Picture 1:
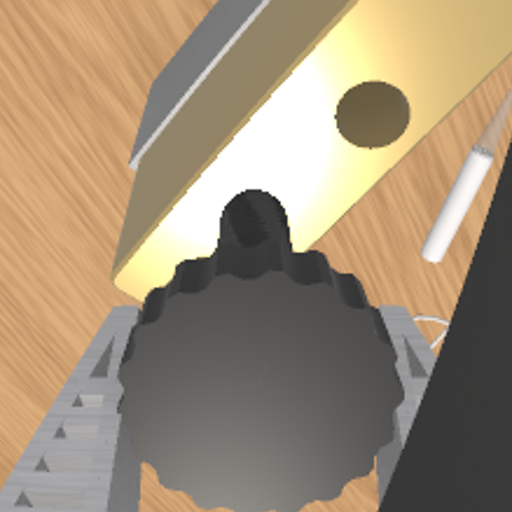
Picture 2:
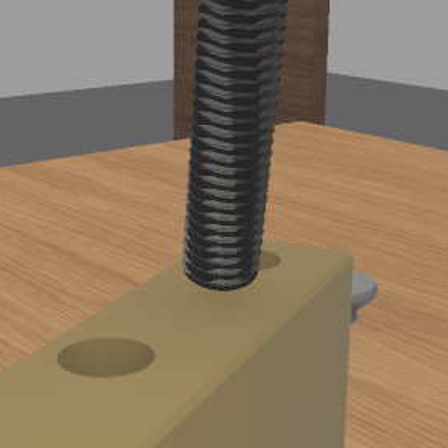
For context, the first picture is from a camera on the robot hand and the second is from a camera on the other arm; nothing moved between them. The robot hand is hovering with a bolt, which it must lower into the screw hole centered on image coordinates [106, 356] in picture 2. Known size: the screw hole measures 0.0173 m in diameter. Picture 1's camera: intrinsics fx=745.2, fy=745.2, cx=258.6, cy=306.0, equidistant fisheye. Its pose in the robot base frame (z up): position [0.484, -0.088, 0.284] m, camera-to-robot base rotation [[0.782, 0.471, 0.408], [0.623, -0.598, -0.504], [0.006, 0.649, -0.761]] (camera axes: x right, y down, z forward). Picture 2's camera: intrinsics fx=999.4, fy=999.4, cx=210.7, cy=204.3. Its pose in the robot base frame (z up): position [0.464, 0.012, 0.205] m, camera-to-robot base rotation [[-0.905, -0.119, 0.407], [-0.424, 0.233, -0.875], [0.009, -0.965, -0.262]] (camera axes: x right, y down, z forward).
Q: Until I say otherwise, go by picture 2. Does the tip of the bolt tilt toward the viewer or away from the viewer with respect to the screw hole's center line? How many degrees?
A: away, 16°
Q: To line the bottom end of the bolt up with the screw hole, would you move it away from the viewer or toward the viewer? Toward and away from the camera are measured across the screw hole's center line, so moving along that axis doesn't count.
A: toward
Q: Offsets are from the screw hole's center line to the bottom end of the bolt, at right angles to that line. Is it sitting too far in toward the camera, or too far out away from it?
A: Too far out away from it
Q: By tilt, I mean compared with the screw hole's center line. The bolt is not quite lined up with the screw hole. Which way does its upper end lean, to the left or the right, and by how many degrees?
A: To the right, 3°
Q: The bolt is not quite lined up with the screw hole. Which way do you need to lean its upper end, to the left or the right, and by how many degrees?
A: To the left, 3°
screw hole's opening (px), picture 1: (372, 115)
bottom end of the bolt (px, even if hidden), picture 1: (254, 220)
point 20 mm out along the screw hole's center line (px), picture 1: (386, 158)
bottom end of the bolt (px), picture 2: (220, 269)
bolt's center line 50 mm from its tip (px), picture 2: (240, 40)
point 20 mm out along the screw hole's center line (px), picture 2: (104, 248)
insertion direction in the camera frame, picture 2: [-0.01, 0.97, 0.26]
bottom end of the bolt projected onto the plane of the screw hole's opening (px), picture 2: (219, 297)
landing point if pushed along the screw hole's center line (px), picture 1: (254, 206)
